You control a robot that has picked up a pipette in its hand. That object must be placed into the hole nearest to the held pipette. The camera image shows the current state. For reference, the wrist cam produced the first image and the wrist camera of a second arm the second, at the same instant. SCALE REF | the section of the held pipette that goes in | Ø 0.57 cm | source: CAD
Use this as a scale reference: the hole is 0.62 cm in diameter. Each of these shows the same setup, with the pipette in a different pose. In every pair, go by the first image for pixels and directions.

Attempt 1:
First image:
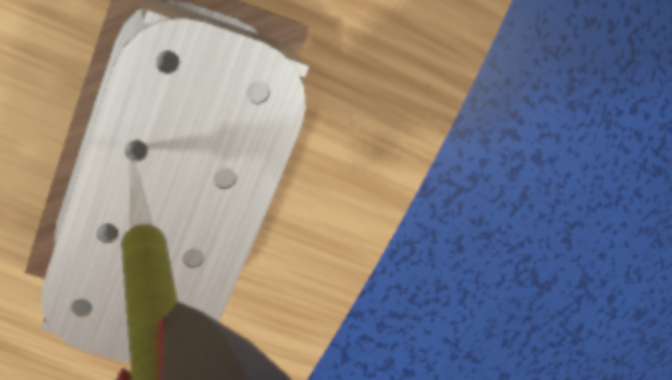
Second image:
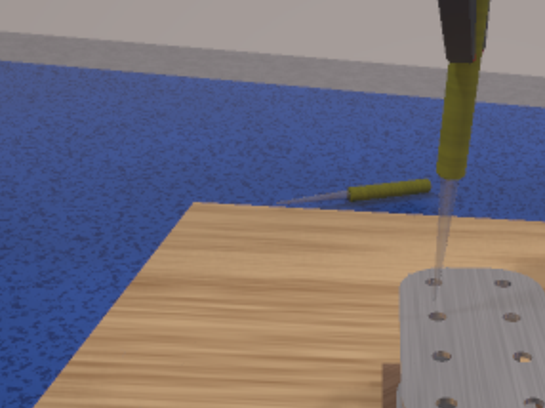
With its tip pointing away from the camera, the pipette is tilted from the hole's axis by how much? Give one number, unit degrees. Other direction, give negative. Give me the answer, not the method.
-4
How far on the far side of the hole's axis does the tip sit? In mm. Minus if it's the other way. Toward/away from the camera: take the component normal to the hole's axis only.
-0.7
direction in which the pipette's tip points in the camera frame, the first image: [-0.08, -0.35, 0.93]
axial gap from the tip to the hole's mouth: 6.0 mm

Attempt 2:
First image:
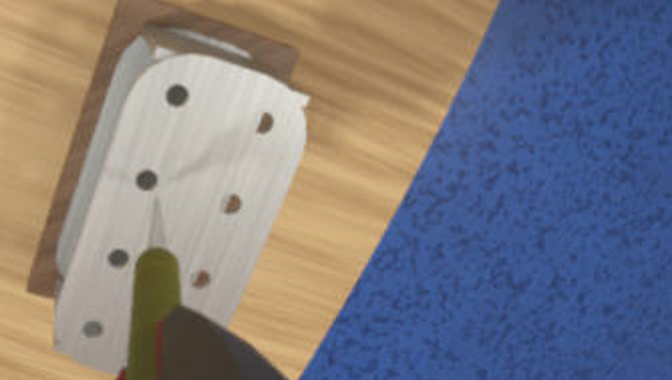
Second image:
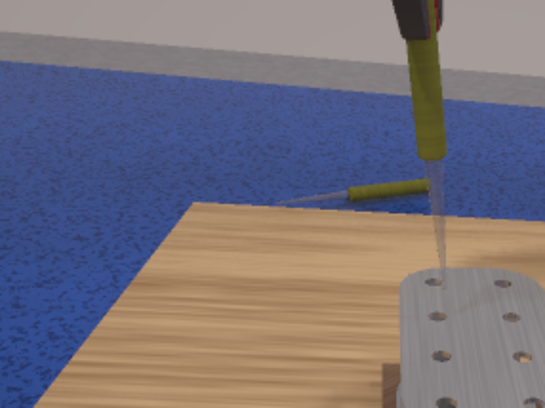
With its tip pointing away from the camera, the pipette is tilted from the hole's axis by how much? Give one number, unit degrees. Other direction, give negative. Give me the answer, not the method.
6
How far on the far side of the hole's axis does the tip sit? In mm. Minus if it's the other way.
1.6
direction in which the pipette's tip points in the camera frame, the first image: [0.00, -0.21, 0.98]
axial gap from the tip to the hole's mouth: 10.5 mm

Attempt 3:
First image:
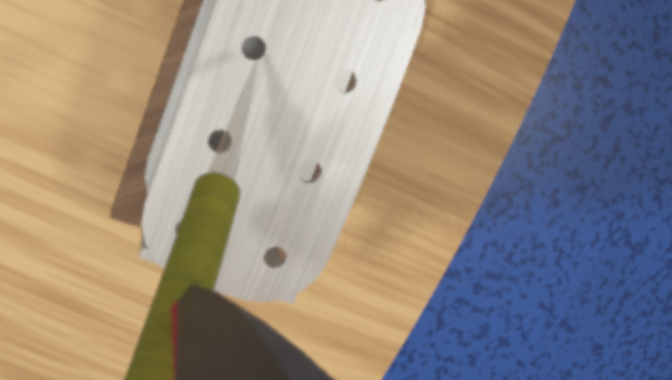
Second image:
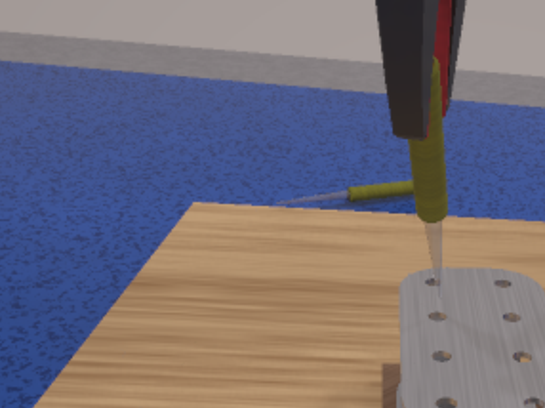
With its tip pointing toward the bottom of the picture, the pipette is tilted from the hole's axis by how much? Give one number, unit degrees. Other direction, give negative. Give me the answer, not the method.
-25
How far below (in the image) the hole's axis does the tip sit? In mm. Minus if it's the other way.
2.6
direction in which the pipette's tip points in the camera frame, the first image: [0.27, -0.60, 0.76]
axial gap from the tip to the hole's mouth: 8.7 mm

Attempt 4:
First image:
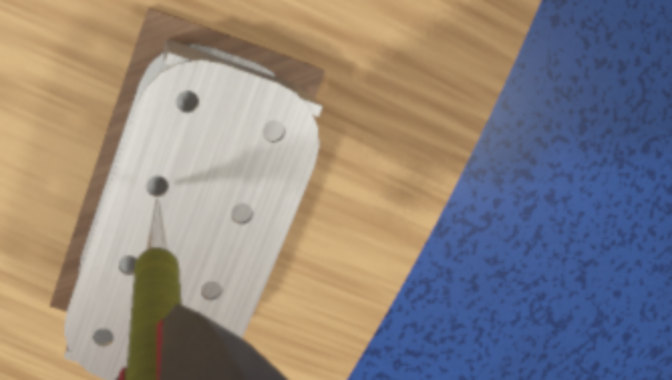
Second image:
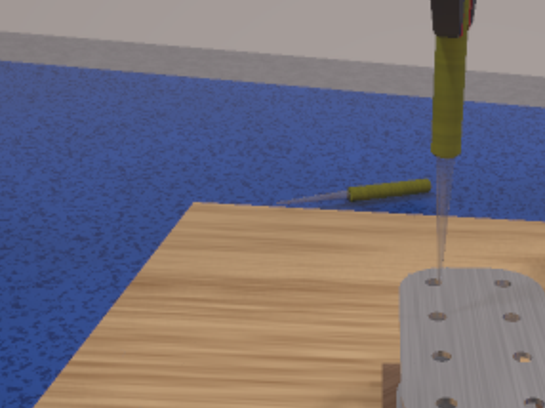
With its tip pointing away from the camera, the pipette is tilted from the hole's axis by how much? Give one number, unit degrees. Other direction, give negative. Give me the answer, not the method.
0
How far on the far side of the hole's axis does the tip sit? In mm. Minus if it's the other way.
0.0
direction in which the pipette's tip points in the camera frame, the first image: [0.00, -0.21, 0.98]
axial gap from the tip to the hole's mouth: 11.5 mm
